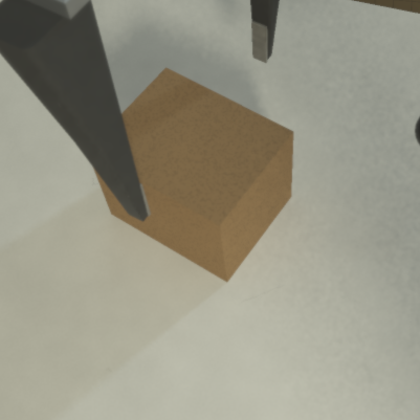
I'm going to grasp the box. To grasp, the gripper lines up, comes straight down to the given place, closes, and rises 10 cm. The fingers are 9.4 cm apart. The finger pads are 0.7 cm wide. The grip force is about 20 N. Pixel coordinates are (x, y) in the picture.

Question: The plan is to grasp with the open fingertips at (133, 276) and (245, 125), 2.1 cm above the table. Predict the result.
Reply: It's held firmly, and lifts cleanly.
